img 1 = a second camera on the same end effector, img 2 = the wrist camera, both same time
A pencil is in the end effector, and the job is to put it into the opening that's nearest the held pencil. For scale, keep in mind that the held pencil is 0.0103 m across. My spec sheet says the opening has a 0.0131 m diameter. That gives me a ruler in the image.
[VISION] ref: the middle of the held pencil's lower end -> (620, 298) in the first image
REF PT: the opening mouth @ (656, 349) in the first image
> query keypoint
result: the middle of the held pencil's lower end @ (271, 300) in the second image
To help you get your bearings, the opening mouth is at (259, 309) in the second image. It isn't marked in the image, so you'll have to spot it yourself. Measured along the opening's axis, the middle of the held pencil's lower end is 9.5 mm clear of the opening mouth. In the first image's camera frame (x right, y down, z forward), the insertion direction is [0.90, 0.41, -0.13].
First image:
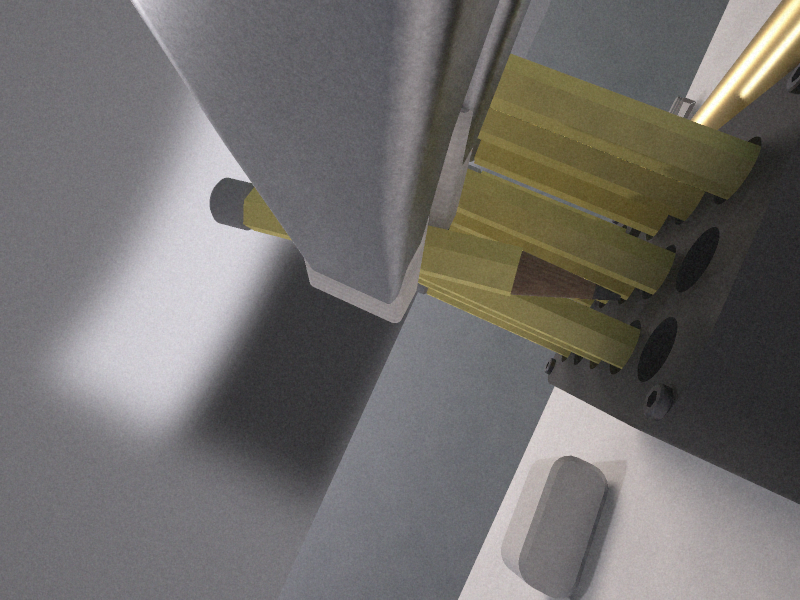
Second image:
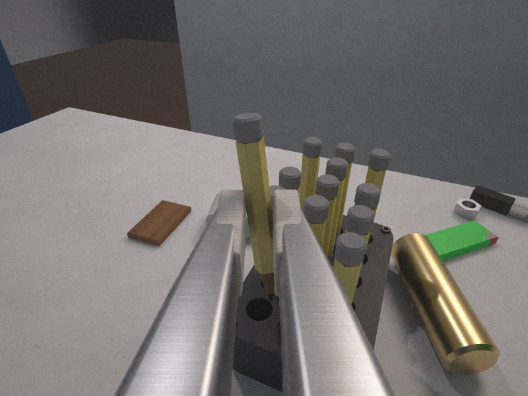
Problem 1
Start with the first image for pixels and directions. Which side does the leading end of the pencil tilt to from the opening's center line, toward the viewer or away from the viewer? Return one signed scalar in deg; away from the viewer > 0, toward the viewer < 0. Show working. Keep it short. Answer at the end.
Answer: If it were straight, the pencil would be seen about 77° from end-on
It's seen about 80° from end-on
Its back end leans 80 - 77 = 3° away from the viewer, so its leading end points toward the viewer
So: -3

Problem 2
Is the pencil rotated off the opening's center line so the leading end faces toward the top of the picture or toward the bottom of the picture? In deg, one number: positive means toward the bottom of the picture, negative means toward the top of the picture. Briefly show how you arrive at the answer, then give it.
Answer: Leading end at (620, 298)
50 mm back along its center line: (370, 236)
If it were straight, that would be at (379, 195)
The difference has a component of 41.9 px toward the bottom of the picture
At about 4.96 px/mm, that's 41.9 / 4.96 = 8.4 mm
Its back end leans asin(8.4 / 50) = 10° that way, so its leading end points toward the top of the picture
So: -10

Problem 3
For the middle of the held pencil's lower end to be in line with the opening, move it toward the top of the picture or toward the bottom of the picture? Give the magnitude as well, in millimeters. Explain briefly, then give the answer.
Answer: Leading end at (620, 298), opening at (656, 349)
Gap along the axis ≈ 9.5 mm
Pushed straight in, it lands at (669, 319)
Its miss has a component of 32.8 px toward the top of the picture
Scale that way ≈ 5.52 px/mm
Offset = 32.8 / 5.52 = 5.9 mm
So: down, 5.9 mm

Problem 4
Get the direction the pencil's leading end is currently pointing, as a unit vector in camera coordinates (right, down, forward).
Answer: [0.94, 0.26, -0.21]

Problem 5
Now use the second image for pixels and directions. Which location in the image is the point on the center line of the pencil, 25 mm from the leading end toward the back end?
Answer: (265, 256)

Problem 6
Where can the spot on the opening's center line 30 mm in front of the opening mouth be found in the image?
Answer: (258, 265)

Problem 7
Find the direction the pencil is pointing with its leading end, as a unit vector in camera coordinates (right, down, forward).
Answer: [0.11, 0.89, 0.45]

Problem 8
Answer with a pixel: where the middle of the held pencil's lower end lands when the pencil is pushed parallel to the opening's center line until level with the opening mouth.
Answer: (271, 313)

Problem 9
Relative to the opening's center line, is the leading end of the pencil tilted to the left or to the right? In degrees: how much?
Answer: right, 6°

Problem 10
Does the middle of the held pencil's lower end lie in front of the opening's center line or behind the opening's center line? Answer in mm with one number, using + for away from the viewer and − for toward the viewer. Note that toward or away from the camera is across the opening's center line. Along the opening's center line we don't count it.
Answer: -2.3

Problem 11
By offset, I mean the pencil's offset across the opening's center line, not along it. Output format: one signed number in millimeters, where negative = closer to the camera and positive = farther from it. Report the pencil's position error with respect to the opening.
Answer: -2.3
